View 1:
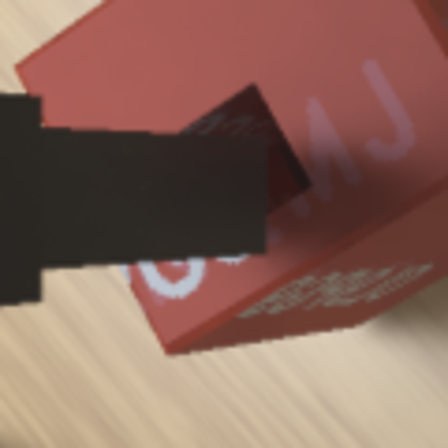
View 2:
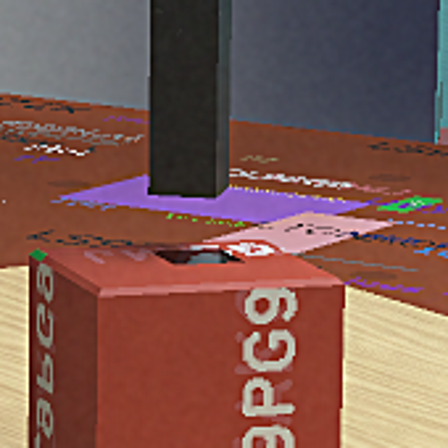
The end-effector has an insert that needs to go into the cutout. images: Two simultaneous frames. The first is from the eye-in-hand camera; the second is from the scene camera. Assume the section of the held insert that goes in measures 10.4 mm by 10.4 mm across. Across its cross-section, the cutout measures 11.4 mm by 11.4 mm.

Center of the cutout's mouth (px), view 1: (234, 165)
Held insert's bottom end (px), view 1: (212, 195)
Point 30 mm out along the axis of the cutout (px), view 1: (85, 162)
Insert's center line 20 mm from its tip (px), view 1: (111, 196)
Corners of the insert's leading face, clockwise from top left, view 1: (160, 138), (267, 137), (267, 254), (159, 252)
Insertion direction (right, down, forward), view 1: [0.57, -0.02, 0.82]
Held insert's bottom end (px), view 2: (188, 191)
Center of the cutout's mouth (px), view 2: (197, 256)
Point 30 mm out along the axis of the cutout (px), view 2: (200, 58)
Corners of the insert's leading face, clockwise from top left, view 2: (148, 195), (162, 183), (228, 187), (215, 198)
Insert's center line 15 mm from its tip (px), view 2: (190, 92)
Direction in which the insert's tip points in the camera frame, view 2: [-0.03, 0.96, 0.29]
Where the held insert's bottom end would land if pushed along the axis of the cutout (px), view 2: (187, 252)
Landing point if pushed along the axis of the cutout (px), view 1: (254, 195)
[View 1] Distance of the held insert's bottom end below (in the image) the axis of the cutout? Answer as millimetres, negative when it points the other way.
3
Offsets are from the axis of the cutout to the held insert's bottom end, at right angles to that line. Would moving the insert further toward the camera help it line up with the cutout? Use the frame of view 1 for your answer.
No
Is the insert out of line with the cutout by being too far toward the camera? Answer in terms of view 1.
Yes
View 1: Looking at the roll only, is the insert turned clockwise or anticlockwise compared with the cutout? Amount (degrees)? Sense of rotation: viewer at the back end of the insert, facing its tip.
31 degrees clockwise
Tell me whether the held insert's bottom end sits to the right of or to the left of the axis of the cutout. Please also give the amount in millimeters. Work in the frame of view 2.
1 mm left
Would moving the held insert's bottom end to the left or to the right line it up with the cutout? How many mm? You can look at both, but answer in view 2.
1 mm right
